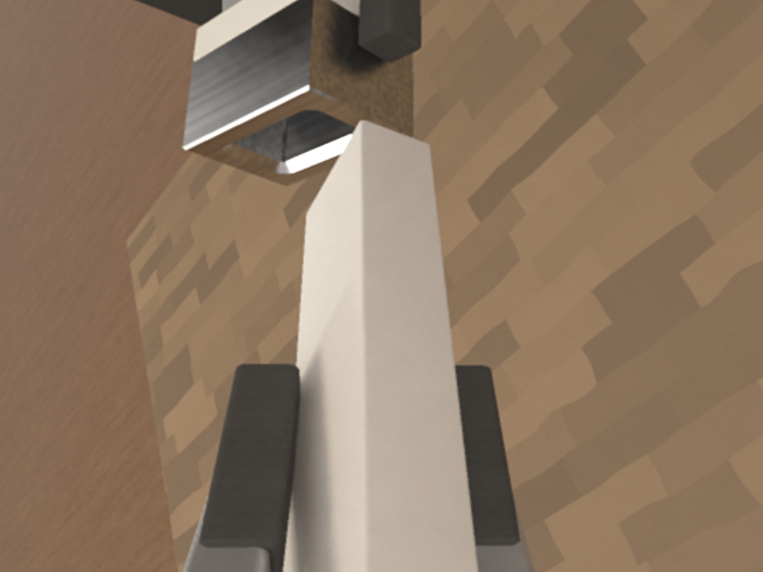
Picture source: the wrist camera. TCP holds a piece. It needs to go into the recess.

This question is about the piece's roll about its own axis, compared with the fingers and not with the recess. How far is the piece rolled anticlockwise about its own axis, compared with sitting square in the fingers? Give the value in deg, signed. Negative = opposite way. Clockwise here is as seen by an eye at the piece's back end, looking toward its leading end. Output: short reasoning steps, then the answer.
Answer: Across its leading end, its midline runs from [336, 167] to [395, 188]
Square in the fingers, that would run from [333, 178] to [398, 178]
So it's rolled about 24° clockwise
Answer: -24
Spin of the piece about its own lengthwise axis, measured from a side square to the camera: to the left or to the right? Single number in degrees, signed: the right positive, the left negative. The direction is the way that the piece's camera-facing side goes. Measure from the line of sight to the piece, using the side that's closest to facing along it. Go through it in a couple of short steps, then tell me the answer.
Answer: Across its leading end, its midline runs from [336, 167] to [395, 188]
Square to the camera, that would run from [333, 178] to [398, 177]
So it's rolled about 26° to the right
Answer: 26
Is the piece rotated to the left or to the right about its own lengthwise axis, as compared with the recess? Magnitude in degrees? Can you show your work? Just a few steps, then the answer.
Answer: Across its leading end, its midline runs from [336, 167] to [395, 188]
Matched to the recess, that would run from [342, 160] to [388, 195]
So it's rolled about 20° to the left
Answer: Left, 20°
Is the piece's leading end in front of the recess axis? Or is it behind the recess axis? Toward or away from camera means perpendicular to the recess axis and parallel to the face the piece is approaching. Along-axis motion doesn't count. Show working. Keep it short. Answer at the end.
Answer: Leading end at [366, 178], recess at [296, 144]
Gap along the axis ≈ 11.0 mm
Pushed straight in, it lands at [367, 110]
Its miss has a component of 37.3 px toward the viewer
Scale that way ≈ 2.83 px/mm
Offset = 37.3 / 2.83 = 13.2 mm
Answer: In front
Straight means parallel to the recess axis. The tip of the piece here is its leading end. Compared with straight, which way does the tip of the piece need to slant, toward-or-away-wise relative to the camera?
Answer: Toward the camera
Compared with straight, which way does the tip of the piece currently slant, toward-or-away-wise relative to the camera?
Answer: Away from the camera
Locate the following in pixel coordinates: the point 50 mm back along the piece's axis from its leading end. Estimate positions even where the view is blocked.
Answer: [371, 515]
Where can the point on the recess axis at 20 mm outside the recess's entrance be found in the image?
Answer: [288, 261]
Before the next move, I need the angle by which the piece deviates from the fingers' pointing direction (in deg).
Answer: 11°
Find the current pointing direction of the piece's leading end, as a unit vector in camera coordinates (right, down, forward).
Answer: [-0.05, -0.66, 0.75]
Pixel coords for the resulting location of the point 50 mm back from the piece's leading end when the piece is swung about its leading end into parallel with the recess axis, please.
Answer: [356, 562]
